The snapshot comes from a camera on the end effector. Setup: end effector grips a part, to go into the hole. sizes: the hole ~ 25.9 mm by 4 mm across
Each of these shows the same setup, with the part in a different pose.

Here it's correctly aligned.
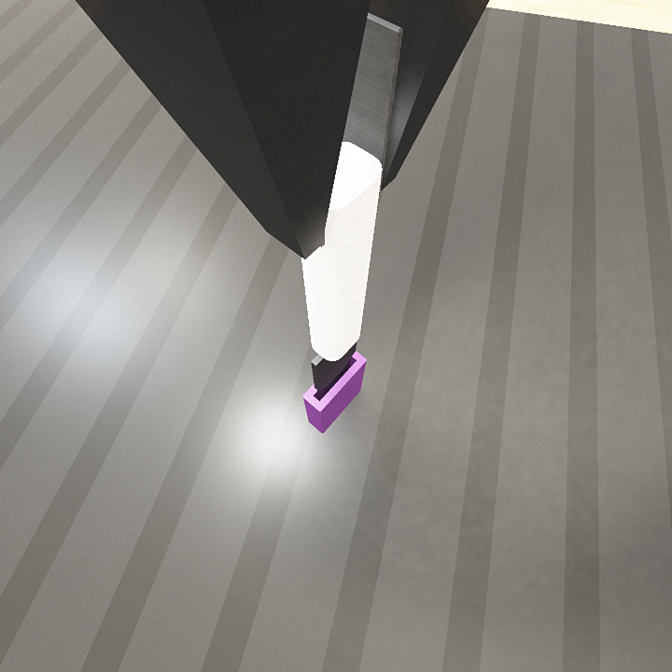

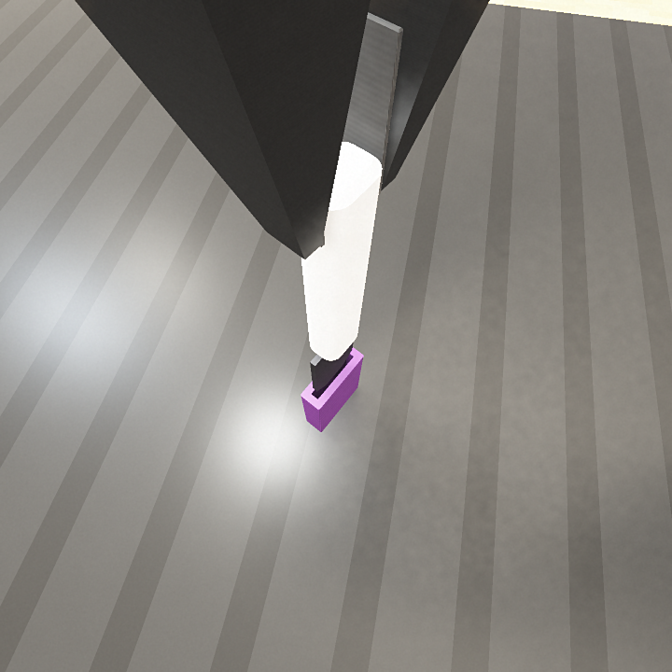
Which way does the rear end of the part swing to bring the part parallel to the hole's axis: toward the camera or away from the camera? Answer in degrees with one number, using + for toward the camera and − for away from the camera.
0
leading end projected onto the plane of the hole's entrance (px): (332, 375)

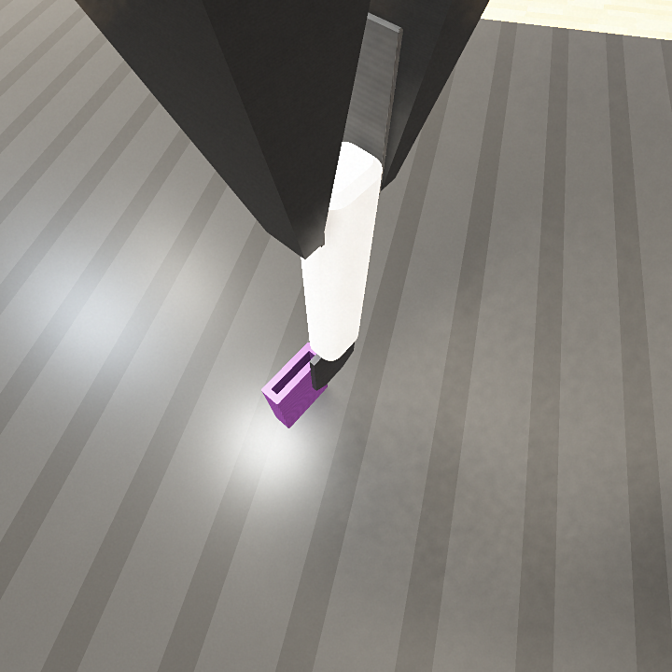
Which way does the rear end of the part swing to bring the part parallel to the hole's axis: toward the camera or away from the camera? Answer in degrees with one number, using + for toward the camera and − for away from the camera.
-2
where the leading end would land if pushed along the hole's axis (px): (333, 381)

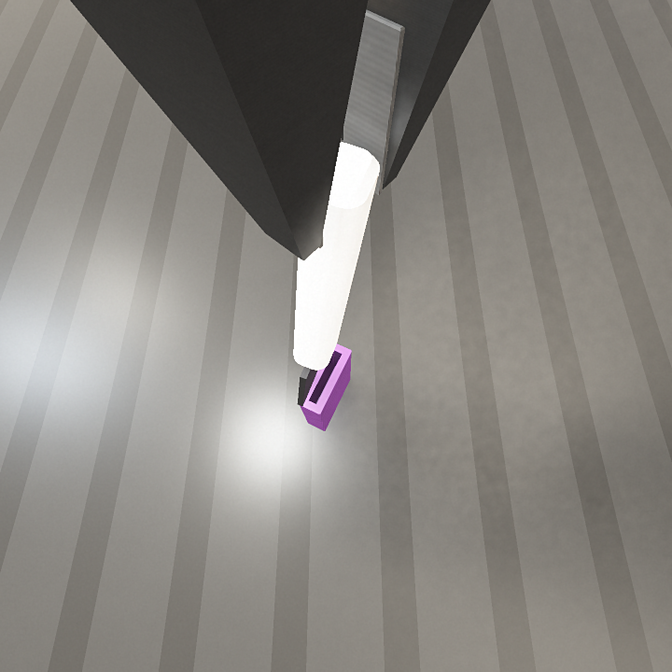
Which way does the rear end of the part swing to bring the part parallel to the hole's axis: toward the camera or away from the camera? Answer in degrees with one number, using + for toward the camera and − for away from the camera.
4
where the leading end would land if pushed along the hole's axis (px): (310, 387)

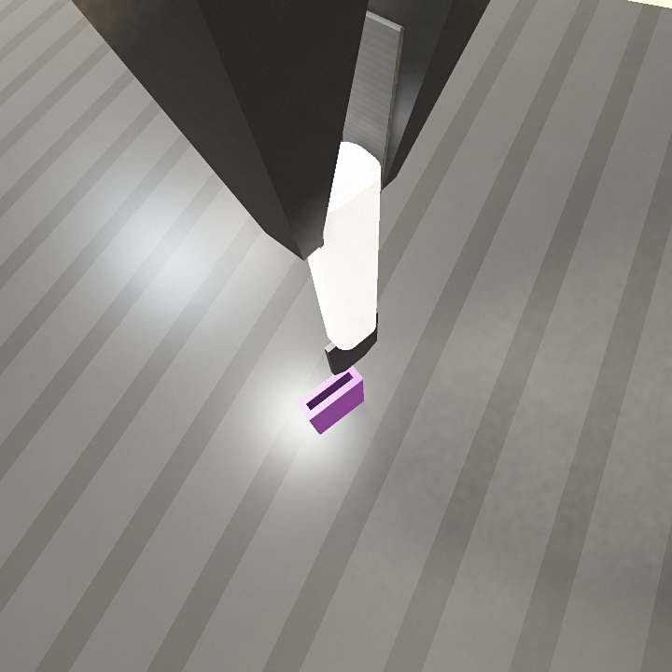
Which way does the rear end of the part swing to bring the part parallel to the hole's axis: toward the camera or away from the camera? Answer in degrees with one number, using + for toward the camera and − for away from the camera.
0
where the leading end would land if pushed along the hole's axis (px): (356, 371)

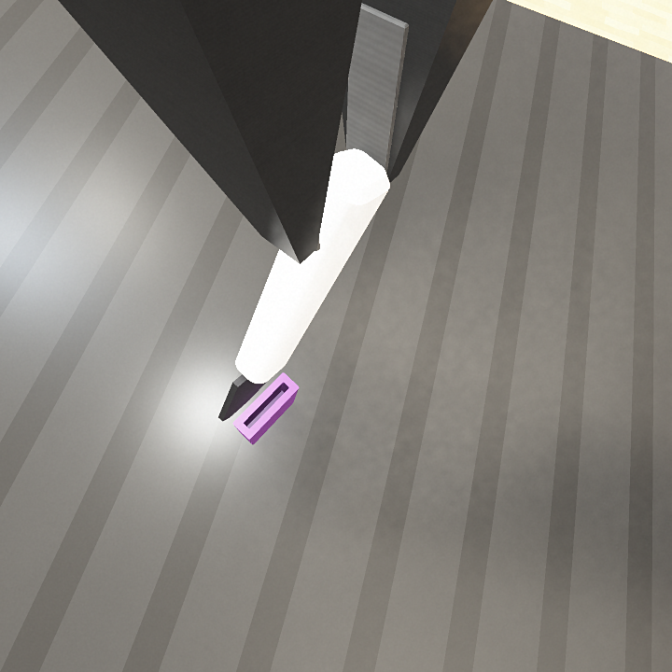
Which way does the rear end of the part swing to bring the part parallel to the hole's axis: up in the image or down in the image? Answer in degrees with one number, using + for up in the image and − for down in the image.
-16
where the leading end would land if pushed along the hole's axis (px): (241, 413)

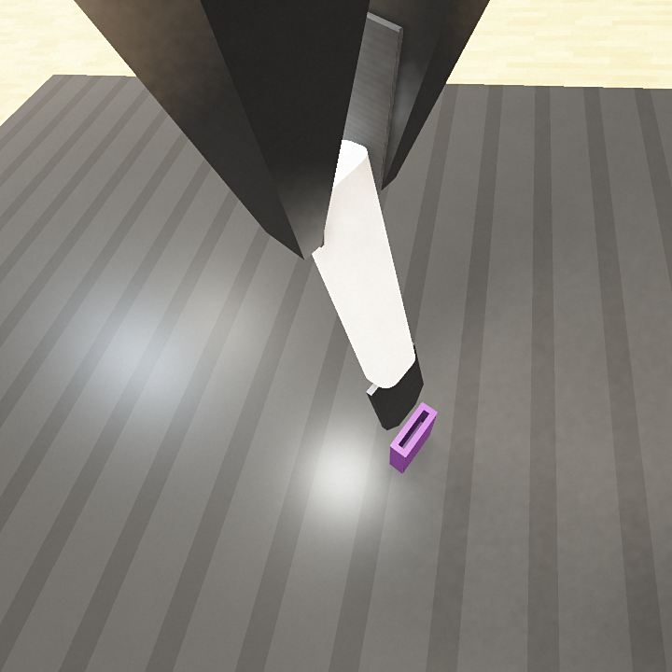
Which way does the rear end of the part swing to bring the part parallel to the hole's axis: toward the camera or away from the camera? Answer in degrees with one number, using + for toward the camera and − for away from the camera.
4
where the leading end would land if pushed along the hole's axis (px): (400, 454)

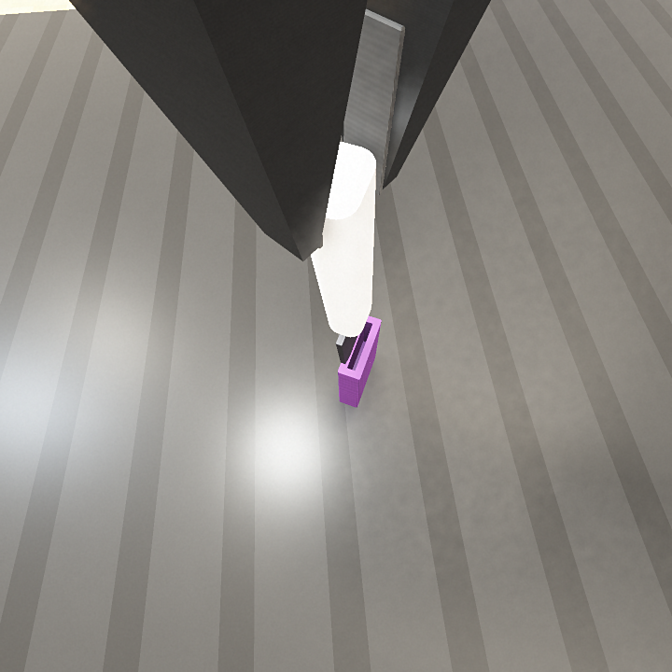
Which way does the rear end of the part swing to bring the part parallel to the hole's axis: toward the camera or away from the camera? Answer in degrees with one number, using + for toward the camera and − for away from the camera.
-9
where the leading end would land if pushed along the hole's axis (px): (353, 346)
